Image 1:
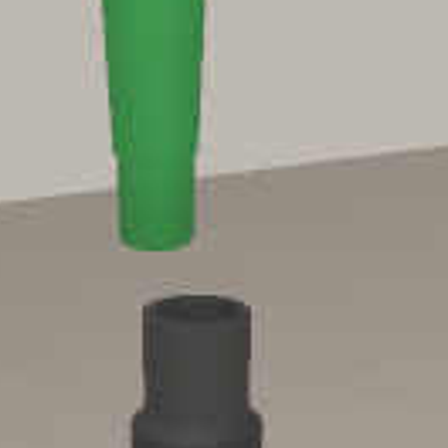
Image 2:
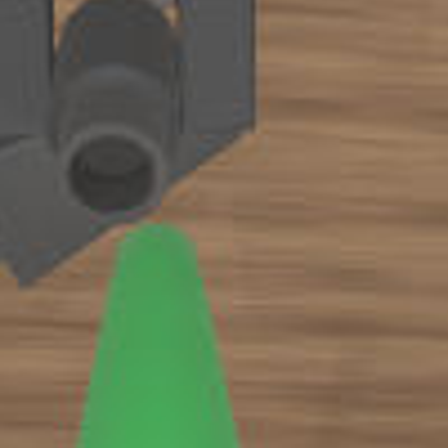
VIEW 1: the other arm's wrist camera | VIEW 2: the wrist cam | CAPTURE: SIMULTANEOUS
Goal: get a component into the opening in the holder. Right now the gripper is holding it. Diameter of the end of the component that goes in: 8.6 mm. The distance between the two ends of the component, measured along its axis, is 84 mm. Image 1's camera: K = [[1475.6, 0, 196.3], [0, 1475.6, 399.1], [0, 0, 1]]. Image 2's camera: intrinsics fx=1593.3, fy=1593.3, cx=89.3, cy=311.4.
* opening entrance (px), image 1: (196, 310)
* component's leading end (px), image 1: (156, 237)
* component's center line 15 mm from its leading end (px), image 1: (154, 109)
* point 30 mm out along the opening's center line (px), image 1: (196, 34)
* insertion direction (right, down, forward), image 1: [0.00, 0.93, 0.36]
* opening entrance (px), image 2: (111, 176)
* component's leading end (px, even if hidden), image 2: (156, 261)
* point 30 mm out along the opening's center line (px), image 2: (105, 312)
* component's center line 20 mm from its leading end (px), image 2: (156, 331)
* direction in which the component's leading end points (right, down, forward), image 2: [0.04, -0.35, 0.93]
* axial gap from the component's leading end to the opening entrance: 6.5 mm
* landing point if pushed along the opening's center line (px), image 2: (156, 233)
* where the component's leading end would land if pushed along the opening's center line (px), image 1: (157, 292)
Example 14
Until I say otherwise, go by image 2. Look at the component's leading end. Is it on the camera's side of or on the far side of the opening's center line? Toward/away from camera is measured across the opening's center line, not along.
far side
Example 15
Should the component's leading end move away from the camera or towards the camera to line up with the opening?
towards
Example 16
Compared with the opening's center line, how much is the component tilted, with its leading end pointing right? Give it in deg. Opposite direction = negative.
0
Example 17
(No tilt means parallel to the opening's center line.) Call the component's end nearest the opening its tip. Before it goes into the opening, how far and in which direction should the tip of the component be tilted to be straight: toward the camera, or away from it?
8° toward the camera
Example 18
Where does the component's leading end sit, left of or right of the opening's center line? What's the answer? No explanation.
right
